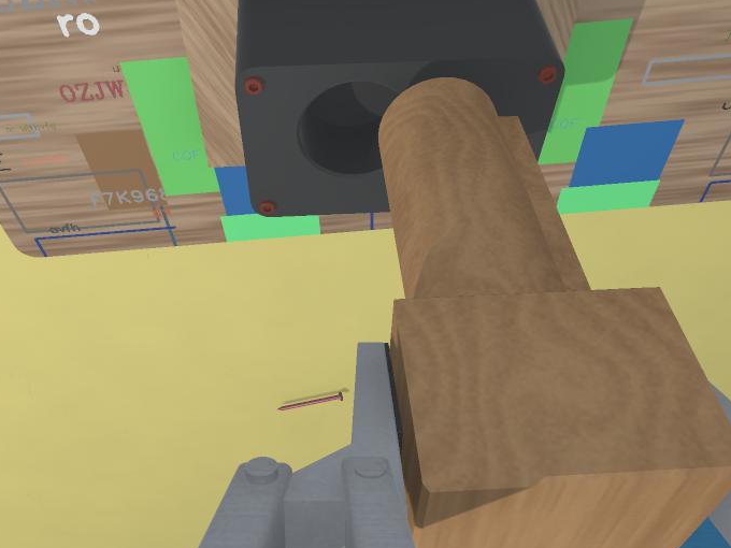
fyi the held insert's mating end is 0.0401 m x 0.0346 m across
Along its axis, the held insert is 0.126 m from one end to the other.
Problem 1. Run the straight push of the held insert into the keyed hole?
No. Tilt the held insert's rear end 6° away from the viewer, pivoting on its tip. Shift the held insert 23.5 mm to the left and 3.1 mm away from the viewer. Then guide it straight in.
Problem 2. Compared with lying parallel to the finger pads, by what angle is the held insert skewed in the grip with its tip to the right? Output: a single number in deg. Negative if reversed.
-3
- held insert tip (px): (437, 132)
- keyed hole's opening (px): (357, 132)
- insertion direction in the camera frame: [-0.06, -0.82, 0.57]
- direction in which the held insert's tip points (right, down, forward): [-0.06, -0.75, 0.65]
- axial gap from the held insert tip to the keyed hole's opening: 11.1 mm
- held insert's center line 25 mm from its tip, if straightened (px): (450, 192)
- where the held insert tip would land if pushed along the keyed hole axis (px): (431, 108)
